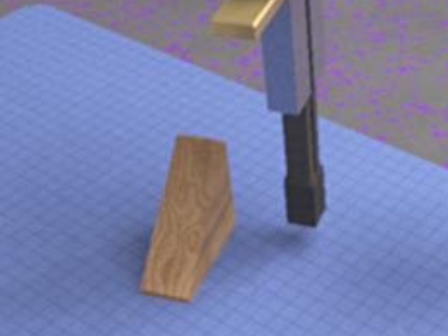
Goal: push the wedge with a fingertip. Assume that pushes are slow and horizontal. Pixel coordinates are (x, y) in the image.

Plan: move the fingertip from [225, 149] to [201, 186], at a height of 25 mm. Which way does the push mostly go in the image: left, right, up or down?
down

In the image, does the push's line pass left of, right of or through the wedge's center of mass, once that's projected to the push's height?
Through it

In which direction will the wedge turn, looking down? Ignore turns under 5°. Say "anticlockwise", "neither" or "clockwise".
neither
